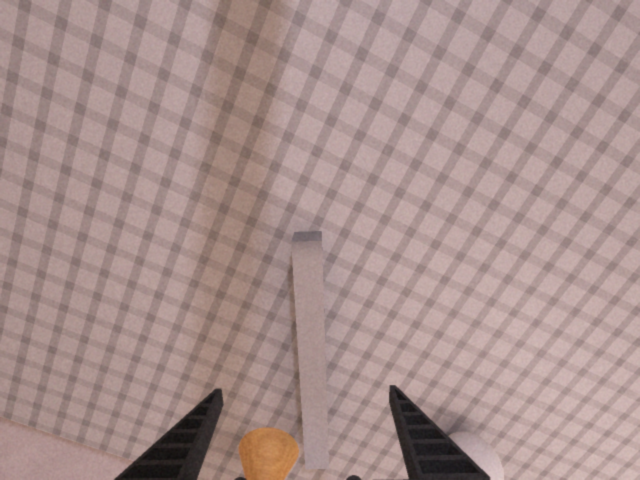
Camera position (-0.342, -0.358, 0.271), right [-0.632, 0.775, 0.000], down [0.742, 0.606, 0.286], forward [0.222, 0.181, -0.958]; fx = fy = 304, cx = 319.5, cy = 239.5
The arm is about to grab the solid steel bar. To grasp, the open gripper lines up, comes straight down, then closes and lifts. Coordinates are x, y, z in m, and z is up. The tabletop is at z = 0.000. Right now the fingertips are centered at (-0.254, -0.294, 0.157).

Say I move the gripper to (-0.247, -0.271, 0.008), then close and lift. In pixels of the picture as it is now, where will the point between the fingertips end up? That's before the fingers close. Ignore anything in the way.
(327, 290)

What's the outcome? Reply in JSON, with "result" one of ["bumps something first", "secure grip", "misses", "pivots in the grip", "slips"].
{"result": "pivots in the grip"}
